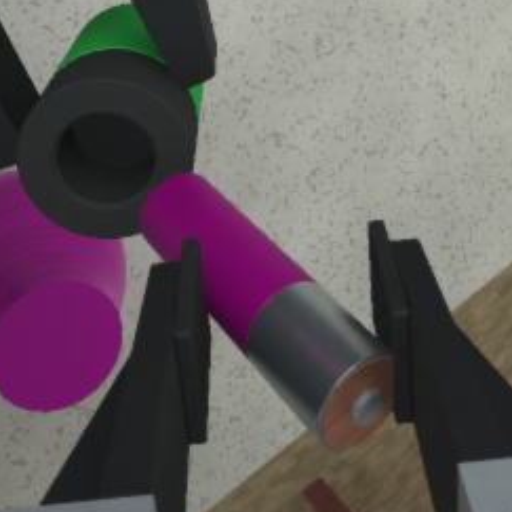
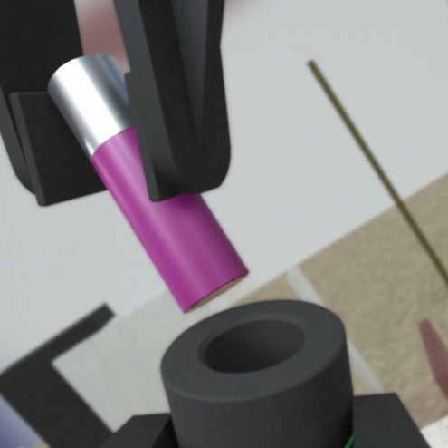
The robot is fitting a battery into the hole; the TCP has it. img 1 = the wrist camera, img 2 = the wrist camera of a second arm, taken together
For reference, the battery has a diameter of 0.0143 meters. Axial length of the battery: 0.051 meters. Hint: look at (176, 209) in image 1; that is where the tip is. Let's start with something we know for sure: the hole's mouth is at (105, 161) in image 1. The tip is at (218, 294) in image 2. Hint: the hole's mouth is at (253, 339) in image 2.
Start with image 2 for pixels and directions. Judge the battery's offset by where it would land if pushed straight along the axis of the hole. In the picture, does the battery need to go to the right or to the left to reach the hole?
It needs to go to the right.
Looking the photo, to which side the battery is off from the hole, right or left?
Left
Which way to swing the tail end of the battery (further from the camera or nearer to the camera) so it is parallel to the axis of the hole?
nearer
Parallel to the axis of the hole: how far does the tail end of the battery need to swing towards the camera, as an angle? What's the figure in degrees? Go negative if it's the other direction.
26
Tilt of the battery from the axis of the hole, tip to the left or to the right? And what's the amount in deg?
20° right
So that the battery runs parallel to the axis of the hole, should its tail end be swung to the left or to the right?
right
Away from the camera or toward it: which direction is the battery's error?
Away from the camera.
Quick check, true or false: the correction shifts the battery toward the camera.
True
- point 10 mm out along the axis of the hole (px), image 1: (95, 189)
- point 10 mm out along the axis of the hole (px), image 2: (243, 284)
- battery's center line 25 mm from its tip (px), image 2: (149, 183)
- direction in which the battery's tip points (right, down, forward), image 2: [0.54, 0.84, -0.08]
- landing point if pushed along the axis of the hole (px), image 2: (221, 311)
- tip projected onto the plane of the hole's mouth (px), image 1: (178, 199)
